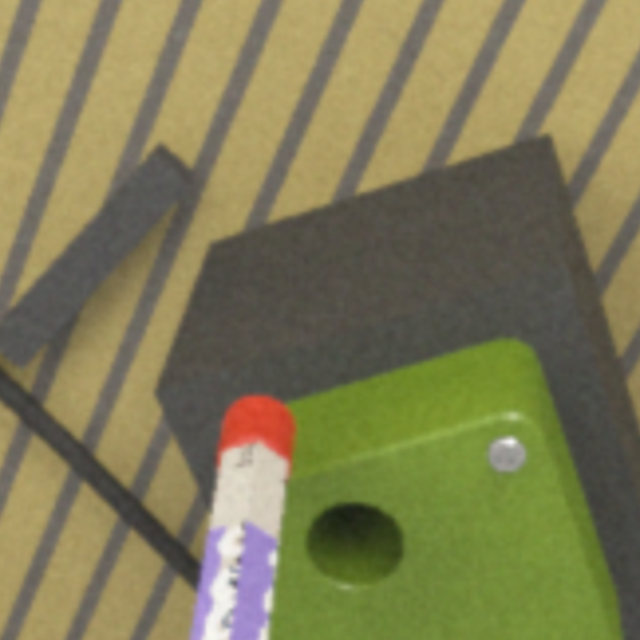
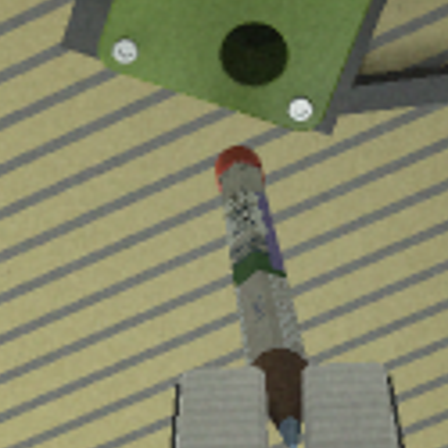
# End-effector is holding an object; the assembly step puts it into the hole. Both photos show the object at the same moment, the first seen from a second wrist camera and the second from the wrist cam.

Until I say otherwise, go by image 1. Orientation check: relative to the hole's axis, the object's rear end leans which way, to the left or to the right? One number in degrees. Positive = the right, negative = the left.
2
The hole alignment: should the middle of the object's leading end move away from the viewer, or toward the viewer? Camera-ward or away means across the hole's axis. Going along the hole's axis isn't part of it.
away
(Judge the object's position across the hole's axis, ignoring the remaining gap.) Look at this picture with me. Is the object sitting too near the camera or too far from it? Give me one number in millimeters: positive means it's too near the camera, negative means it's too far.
+17.8 mm
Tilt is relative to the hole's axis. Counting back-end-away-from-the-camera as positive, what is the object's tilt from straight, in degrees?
7 degrees
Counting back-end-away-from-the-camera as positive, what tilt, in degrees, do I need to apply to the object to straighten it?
-7 degrees
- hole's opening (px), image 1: (355, 546)
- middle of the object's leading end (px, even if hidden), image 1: (260, 422)
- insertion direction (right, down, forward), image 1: [0.02, -0.54, 0.84]
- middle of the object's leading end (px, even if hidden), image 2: (238, 166)
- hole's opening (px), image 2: (254, 54)
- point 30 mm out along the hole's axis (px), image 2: (254, 109)
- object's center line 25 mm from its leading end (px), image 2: (245, 206)
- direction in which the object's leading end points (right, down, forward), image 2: [-0.09, -0.27, 0.96]
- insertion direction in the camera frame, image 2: [-0.02, -0.38, 0.93]
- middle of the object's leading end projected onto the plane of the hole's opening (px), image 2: (238, 160)
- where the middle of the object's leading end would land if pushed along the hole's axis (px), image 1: (262, 413)
